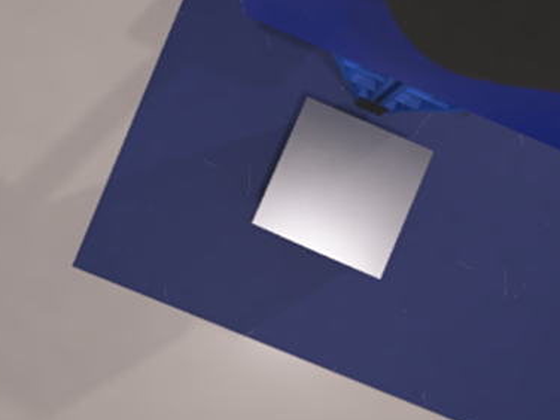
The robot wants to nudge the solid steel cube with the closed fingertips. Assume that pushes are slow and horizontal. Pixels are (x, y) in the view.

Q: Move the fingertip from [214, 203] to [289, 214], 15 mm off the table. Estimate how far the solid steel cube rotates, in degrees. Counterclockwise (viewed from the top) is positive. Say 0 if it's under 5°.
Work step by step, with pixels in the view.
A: In the view, it goes mostly right.
The center of mass is at [337, 187].
The push's line passes below the center of mass.
Pushing right, below the center of mass, turns it counterclockwise.
Answer: 23
